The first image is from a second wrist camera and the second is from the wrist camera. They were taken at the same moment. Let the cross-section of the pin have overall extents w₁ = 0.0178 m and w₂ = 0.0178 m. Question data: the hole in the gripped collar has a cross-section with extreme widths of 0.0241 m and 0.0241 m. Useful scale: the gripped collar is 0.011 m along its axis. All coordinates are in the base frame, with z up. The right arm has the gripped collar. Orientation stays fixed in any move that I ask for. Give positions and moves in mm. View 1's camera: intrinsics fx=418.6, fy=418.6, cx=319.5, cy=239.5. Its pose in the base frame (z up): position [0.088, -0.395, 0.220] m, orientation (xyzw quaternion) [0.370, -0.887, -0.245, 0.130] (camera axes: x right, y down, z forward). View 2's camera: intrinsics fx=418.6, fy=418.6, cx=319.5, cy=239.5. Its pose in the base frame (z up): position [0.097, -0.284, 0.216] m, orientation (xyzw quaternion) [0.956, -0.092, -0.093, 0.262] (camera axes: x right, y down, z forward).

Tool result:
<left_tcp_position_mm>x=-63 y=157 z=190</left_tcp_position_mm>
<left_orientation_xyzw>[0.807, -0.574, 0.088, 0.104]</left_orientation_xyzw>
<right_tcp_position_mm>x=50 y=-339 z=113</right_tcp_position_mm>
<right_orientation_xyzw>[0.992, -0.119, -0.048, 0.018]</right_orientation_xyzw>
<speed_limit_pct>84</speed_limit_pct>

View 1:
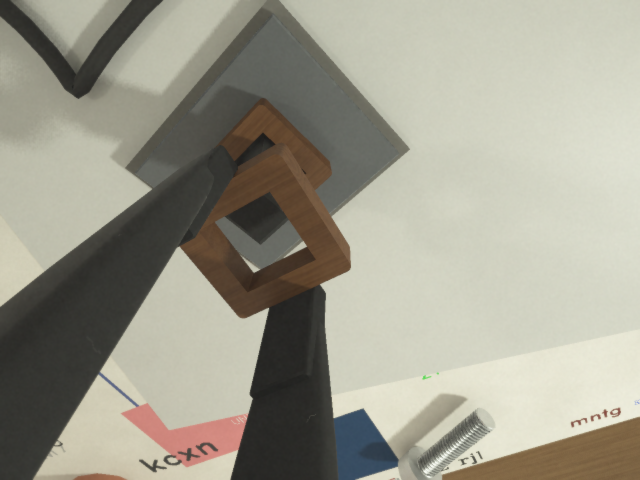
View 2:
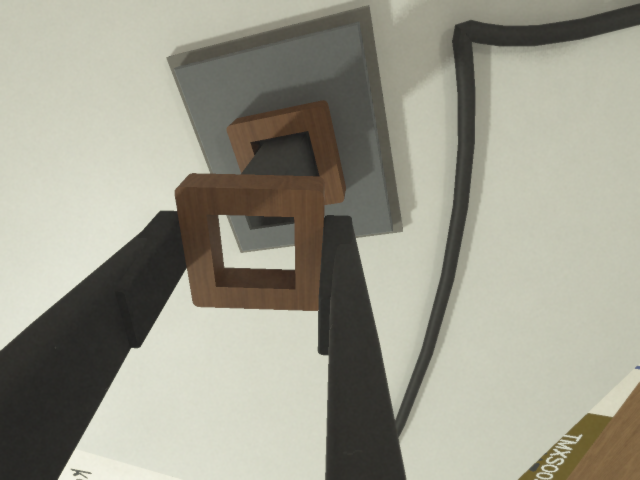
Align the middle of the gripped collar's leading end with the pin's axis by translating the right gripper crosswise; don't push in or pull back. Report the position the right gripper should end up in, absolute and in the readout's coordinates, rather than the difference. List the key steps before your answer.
Now at x=50 y=-339 z=113
Move by x=0 y=4 z=0
x: 50 + 0 = 50
y: -339 + 4 = -335
z: 113 + 0 = 113
Answer: x=50 y=-335 z=113
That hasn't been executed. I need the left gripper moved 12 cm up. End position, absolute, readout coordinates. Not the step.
x=-63 y=157 z=310
